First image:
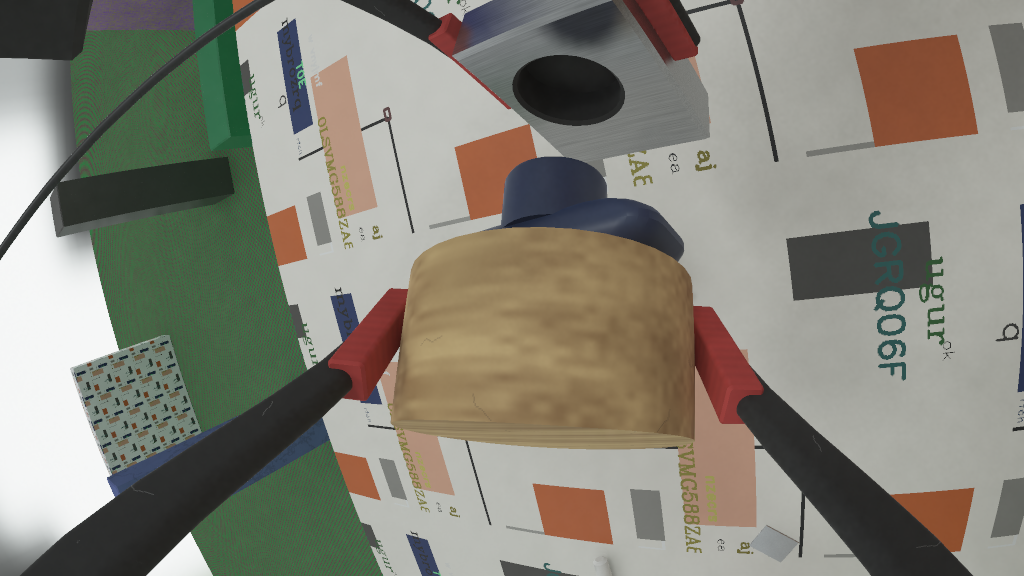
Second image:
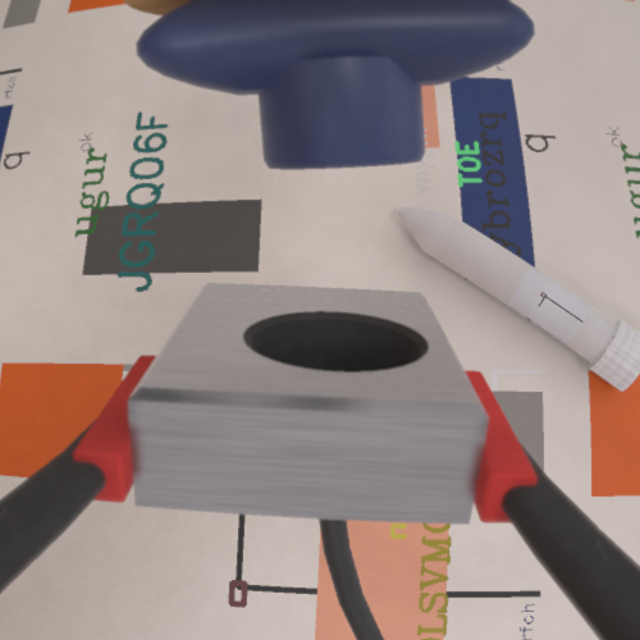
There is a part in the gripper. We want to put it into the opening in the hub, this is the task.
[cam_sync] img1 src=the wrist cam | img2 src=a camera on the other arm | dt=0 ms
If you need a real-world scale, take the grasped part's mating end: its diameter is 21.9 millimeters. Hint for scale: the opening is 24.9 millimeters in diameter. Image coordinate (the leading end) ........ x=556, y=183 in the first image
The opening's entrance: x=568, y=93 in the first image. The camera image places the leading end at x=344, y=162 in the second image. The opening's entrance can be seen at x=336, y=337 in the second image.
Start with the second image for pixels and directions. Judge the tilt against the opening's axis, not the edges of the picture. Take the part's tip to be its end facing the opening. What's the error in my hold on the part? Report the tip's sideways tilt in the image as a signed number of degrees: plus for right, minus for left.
6°

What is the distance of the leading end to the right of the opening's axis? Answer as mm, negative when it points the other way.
0

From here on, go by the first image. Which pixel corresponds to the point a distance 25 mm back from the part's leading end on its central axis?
x=550, y=293

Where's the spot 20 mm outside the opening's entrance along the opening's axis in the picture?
x=558, y=163

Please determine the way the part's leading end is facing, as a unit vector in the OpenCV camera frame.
[0.07, -0.94, 0.34]

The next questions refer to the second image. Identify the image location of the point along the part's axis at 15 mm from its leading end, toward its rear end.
x=336, y=53

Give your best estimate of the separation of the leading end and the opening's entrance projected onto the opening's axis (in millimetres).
25

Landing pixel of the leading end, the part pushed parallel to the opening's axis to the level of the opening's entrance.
x=336, y=337

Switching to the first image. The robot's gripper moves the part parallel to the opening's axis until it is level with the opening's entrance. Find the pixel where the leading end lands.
x=568, y=93

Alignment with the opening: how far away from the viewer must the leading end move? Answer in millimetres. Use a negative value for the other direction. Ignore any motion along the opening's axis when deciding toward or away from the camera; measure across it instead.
0
